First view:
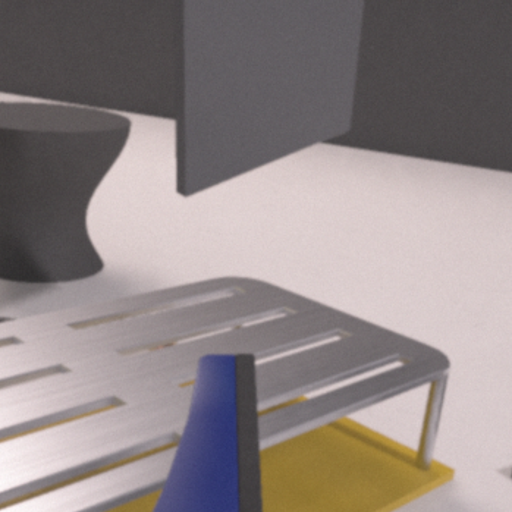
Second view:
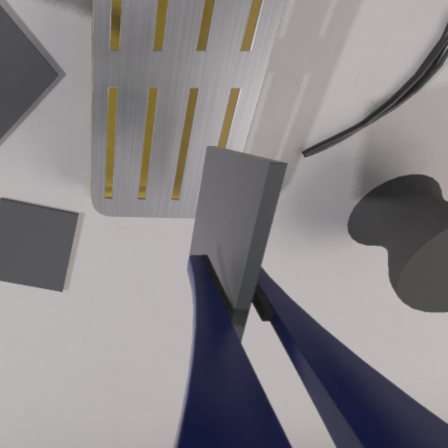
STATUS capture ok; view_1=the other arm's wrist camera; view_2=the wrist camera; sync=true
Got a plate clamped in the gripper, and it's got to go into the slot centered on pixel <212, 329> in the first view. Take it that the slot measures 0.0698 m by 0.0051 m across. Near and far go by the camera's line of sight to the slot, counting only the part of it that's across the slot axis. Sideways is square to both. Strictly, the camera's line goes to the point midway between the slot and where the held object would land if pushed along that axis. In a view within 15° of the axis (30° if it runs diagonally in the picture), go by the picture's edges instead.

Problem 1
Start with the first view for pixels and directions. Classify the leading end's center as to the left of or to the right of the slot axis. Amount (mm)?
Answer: right, 12 mm
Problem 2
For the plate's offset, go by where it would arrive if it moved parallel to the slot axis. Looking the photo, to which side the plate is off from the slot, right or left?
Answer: Right
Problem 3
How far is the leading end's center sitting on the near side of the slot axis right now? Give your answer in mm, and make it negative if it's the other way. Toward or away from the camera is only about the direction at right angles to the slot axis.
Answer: -15
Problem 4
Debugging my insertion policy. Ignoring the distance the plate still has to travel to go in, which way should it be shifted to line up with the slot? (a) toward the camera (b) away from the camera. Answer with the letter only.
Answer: a
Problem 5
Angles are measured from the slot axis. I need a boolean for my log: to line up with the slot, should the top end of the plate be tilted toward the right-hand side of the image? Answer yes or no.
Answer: yes
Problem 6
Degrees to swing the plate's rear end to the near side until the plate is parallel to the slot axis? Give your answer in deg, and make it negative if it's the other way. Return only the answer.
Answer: -16
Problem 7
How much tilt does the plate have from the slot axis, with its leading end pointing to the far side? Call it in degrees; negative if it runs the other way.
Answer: +16
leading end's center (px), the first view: (268, 159)
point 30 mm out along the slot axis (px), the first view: (220, 234)
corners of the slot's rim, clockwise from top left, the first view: (115, 350), (284, 307), (295, 312), (126, 356)
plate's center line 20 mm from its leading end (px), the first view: (272, 95)
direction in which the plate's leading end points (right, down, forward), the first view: [-0.01, 0.79, 0.61]
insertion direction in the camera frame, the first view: [-0.08, 0.92, 0.38]
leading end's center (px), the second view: (199, 212)
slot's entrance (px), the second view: (184, 149)
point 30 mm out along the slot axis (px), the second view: (195, 165)
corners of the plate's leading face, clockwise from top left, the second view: (206, 145), (215, 146), (194, 270), (186, 269)
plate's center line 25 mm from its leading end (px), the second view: (207, 225)
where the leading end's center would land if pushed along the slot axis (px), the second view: (181, 178)
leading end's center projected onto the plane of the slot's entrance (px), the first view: (252, 316)
